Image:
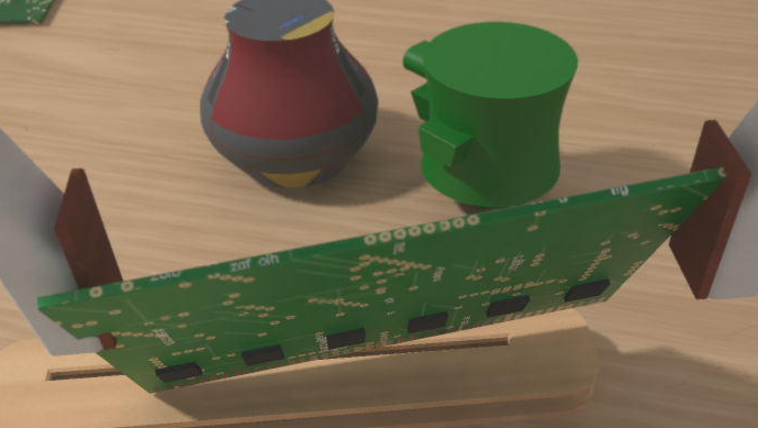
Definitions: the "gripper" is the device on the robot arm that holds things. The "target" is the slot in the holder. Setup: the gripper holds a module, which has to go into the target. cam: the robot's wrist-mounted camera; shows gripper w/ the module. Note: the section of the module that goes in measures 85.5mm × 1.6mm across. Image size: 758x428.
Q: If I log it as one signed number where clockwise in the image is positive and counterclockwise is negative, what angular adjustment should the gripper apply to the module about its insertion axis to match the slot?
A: 7°
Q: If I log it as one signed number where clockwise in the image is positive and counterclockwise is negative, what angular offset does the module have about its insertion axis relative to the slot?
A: -7°
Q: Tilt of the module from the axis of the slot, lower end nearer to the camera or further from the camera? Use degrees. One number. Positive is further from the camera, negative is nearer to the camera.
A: +29
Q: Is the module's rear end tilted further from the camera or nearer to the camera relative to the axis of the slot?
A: nearer
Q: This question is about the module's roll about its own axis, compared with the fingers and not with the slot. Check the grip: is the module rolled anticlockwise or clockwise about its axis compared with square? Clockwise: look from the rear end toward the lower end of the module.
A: anticlockwise
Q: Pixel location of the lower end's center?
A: (381, 342)
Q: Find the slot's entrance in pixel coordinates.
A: (282, 356)
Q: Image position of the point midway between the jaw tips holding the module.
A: (405, 295)
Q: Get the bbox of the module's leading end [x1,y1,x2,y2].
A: [160, 295, 595, 391]
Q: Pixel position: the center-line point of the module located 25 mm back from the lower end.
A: (386, 303)
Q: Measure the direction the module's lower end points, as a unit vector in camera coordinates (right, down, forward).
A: [-0.02, 0.27, 0.96]
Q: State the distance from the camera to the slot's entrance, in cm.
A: 15.6 cm
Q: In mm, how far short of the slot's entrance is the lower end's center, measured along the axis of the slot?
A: 3.4 mm
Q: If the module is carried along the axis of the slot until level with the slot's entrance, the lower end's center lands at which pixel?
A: (382, 355)
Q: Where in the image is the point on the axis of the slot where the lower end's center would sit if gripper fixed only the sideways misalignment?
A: (280, 344)
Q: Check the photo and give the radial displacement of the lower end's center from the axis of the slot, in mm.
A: 18.7
